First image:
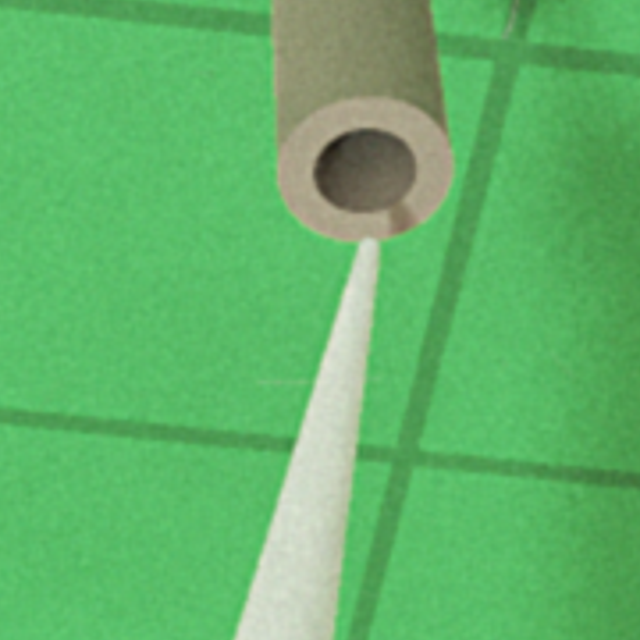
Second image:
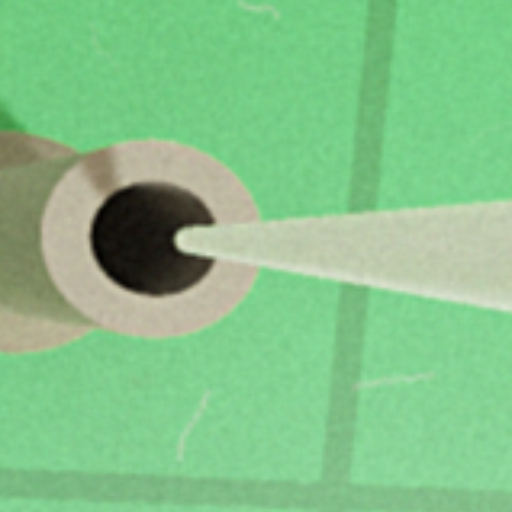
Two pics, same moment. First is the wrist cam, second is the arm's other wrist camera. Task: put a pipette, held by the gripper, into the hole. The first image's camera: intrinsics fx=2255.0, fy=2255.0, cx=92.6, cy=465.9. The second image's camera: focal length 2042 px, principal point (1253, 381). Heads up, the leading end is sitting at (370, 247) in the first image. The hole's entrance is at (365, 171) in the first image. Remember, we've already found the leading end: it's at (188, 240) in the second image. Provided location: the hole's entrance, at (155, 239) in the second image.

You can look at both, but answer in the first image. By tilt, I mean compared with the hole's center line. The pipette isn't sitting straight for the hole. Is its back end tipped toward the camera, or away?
Toward
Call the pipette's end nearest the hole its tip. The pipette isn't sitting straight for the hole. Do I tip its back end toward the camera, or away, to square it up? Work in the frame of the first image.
Away
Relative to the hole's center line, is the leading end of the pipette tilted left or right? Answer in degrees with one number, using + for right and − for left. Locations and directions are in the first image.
9.8
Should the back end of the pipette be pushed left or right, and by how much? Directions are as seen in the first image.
Right, 9.8°
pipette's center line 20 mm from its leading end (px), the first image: (328, 439)
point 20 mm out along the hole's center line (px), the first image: (381, 356)
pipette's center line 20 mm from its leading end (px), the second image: (346, 247)
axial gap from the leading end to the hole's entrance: 9 mm
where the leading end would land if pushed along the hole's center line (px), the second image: (157, 240)
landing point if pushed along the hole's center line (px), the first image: (363, 170)
